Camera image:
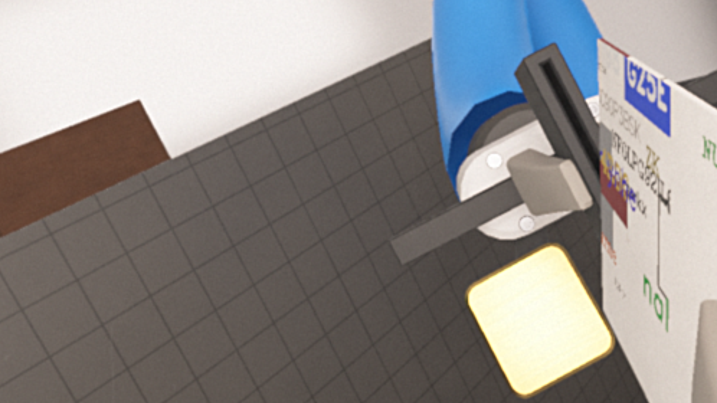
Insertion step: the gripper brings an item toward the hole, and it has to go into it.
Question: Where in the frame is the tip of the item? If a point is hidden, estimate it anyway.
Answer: (602, 182)

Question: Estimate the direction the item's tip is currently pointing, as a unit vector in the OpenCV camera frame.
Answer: [-0.07, -0.31, 0.95]

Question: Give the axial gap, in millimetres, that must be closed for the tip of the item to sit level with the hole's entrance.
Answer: Hard to tell from nearly end-on: about 12 to 29 mm. A look from the side would settle it.

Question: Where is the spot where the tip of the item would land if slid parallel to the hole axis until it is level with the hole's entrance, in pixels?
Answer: (581, 173)

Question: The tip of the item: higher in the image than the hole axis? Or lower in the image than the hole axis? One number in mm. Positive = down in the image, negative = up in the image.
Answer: 0.2

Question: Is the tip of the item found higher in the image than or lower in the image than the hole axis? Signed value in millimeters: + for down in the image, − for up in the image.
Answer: 0.2

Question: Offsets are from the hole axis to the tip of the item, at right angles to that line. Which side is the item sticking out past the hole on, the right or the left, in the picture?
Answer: left

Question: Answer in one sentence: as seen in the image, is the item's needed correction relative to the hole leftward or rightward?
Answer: Its needed correction is rightward.

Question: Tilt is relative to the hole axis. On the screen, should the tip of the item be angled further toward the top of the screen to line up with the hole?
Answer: No

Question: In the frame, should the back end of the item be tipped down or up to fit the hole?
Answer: up

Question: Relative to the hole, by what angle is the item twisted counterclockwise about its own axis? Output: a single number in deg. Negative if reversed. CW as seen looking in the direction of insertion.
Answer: -22

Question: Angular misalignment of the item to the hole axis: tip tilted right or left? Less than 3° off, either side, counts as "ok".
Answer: left
